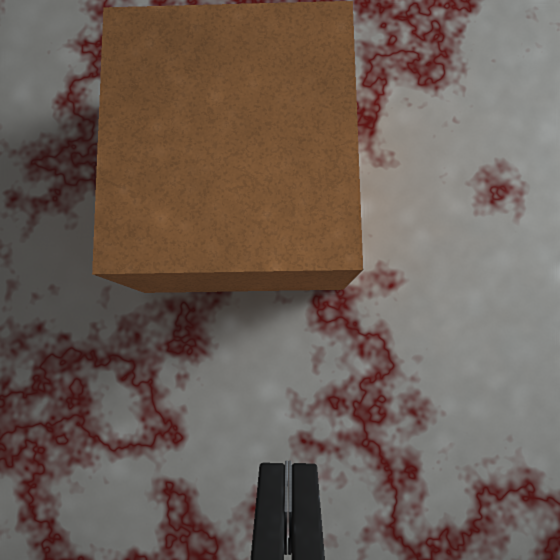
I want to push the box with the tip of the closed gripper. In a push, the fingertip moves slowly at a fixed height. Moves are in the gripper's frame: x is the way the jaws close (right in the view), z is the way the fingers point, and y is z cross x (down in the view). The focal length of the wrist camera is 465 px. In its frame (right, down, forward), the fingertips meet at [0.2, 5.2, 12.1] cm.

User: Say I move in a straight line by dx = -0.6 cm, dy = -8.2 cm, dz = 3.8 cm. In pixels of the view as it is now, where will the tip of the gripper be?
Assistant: [268, 148]

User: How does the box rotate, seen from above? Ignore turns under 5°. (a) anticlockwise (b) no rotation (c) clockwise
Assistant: a

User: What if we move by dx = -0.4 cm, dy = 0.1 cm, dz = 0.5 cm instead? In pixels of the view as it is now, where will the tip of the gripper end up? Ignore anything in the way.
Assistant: [274, 468]
